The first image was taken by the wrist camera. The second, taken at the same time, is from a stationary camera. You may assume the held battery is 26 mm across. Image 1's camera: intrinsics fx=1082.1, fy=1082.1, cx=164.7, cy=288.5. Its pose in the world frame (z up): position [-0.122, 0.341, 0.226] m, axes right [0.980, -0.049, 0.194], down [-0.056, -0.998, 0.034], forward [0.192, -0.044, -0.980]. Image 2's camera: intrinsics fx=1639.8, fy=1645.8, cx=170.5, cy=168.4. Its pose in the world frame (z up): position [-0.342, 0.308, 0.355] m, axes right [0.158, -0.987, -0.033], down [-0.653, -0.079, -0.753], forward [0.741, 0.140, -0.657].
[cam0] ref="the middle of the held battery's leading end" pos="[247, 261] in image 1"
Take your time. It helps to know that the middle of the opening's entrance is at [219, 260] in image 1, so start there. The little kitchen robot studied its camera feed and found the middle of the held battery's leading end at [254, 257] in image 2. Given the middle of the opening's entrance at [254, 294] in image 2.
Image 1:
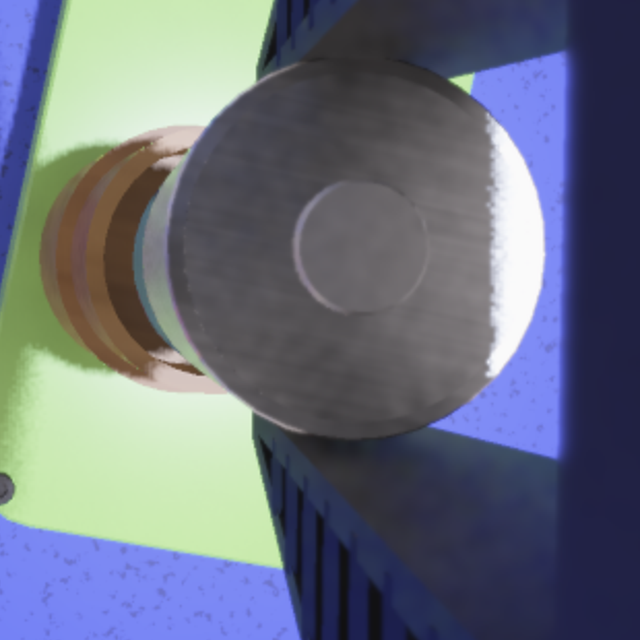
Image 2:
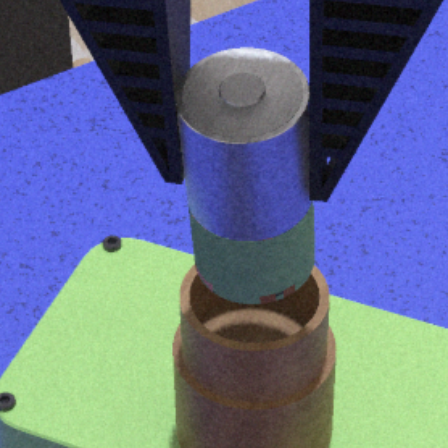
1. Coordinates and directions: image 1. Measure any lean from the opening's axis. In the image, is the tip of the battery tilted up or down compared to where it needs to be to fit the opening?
down
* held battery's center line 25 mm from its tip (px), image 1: [289, 256]
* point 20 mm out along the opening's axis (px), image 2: [254, 228]
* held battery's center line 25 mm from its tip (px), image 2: [249, 179]
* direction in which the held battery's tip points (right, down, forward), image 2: [0.09, 0.67, 0.74]
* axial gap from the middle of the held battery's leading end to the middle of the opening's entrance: 11.0 mm
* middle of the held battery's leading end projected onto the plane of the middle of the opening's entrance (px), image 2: [254, 293]
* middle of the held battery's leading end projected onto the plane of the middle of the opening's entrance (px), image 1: [223, 260]
